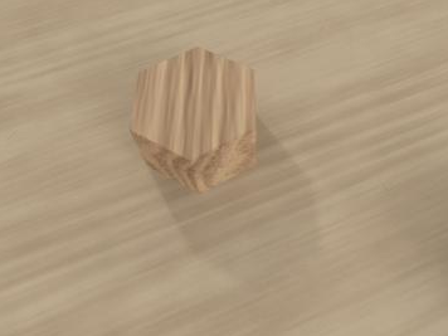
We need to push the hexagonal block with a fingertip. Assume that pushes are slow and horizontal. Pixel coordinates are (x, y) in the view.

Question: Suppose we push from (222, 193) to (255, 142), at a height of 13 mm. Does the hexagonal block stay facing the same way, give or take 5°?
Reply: No
